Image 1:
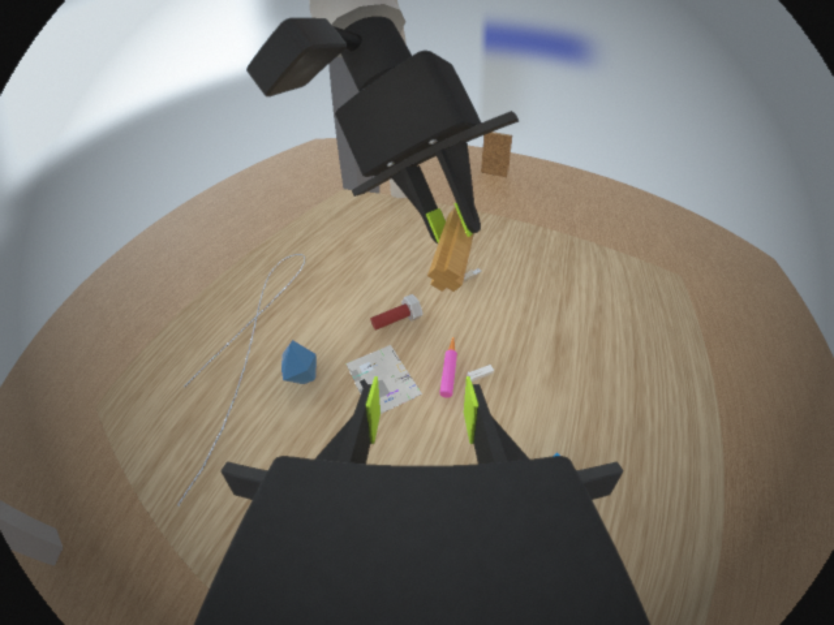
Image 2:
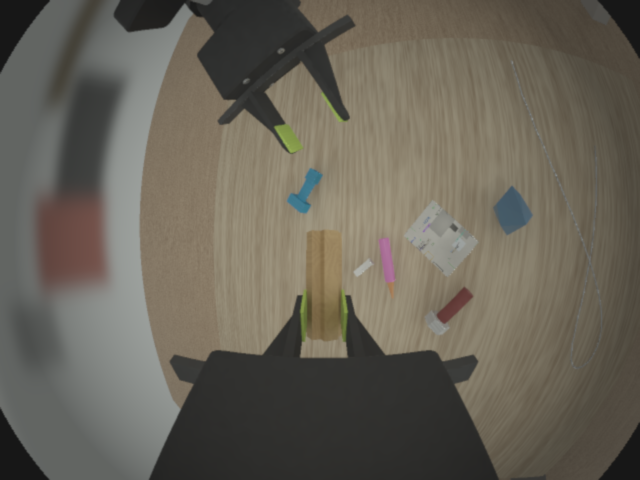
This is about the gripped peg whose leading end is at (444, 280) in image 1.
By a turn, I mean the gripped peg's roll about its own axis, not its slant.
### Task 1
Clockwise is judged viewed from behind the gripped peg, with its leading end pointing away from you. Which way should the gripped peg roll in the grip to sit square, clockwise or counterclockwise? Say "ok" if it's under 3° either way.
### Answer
Counterclockwise
